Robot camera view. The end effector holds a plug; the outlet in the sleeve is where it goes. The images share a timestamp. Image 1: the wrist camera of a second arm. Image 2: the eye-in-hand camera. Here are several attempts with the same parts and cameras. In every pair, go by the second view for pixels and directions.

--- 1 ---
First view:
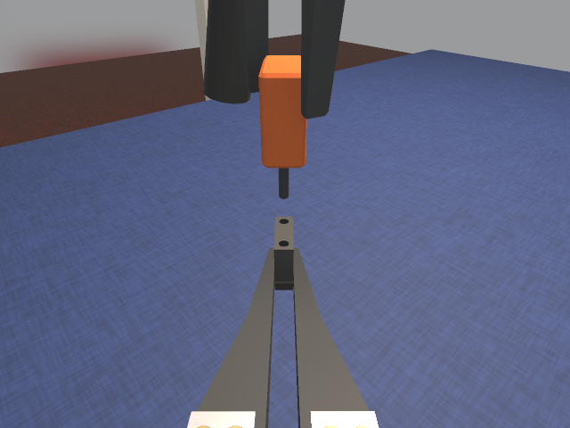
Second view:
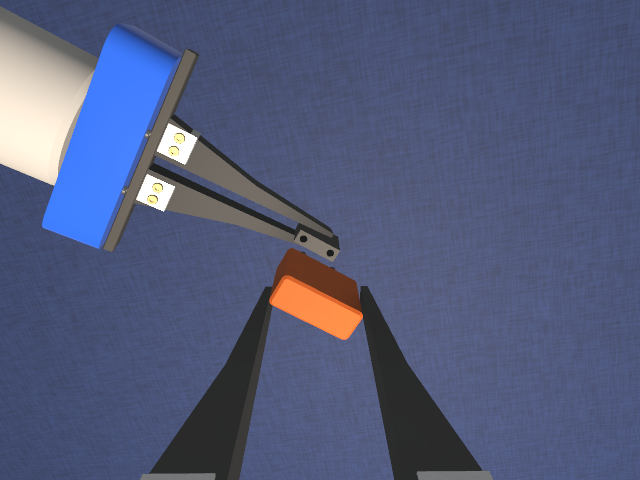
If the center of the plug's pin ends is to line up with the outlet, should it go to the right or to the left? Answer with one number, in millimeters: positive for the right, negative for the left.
0.0

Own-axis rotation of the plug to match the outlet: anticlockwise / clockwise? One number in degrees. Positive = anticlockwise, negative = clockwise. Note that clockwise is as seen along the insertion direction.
0.0

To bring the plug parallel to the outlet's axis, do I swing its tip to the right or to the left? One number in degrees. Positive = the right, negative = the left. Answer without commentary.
-0.3

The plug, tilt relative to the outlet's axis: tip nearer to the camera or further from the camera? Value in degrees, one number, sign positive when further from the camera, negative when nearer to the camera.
0.2

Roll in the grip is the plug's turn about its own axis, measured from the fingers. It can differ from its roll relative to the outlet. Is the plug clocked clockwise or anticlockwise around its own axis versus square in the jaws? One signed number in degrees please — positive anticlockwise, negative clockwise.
-30.1

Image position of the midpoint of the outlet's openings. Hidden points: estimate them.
(317, 246)

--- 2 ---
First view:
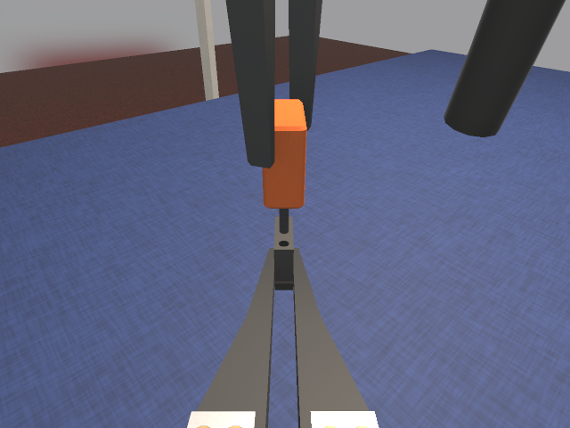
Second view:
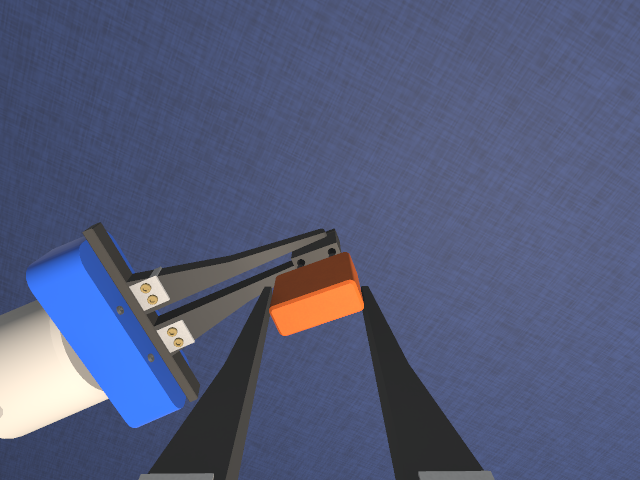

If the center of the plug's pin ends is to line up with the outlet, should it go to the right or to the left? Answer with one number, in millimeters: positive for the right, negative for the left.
-0.1

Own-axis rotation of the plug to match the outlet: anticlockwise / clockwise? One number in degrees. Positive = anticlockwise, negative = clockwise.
0.0

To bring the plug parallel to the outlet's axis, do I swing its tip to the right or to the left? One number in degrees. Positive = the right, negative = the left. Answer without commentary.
0.0

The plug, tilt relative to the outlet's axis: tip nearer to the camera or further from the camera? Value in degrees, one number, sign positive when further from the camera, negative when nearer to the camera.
0.0

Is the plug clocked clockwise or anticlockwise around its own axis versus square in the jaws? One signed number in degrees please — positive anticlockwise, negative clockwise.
20.9

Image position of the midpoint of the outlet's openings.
(316, 257)

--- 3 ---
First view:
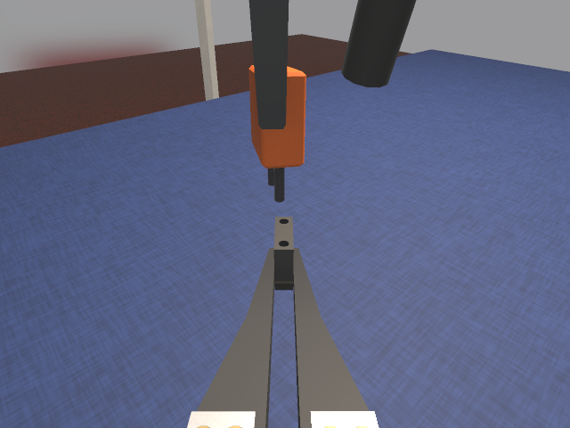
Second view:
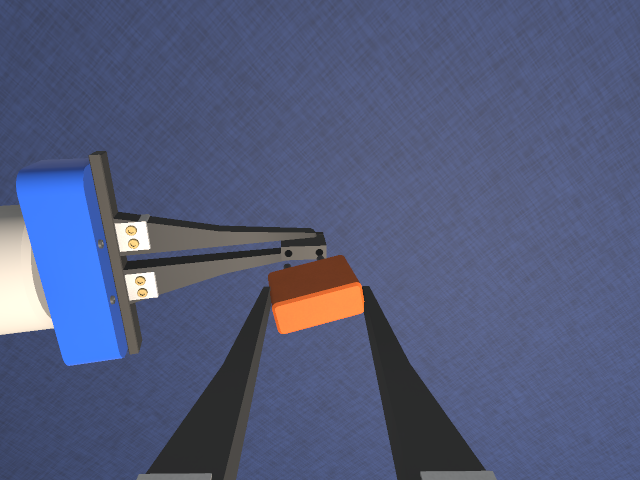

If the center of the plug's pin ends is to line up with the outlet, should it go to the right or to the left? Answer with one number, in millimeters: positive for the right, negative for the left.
0.7

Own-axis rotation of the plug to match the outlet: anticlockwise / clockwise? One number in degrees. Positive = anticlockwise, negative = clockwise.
-10.8

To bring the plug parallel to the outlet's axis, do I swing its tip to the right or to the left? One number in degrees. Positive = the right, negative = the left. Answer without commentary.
5.5

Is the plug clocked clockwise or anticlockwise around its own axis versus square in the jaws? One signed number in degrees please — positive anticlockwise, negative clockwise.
10.8

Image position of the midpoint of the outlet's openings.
(304, 253)

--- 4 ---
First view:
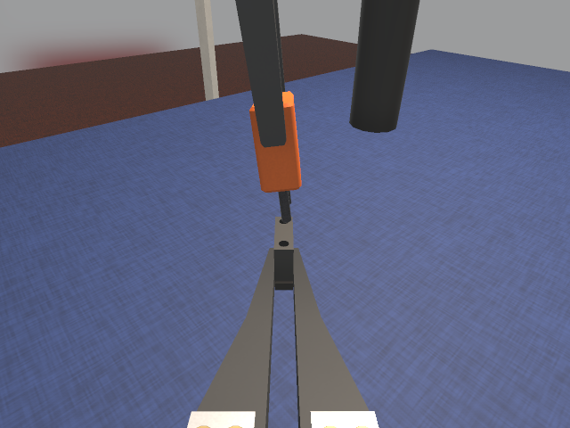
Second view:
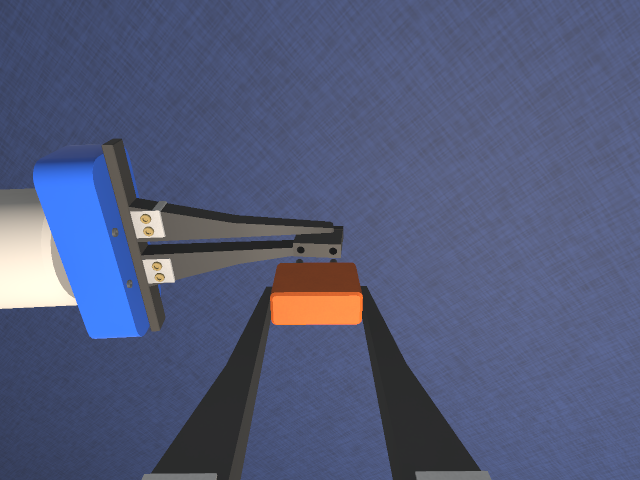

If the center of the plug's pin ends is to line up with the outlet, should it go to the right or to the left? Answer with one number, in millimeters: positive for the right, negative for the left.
-1.3

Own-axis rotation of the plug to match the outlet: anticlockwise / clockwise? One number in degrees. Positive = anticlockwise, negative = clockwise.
0.6

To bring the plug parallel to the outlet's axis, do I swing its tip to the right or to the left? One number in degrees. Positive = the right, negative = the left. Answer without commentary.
5.2

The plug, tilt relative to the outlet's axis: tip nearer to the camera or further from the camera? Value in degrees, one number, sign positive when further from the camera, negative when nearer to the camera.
7.9

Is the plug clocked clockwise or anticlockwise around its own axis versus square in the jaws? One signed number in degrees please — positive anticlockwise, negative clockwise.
0.0

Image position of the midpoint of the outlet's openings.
(316, 250)
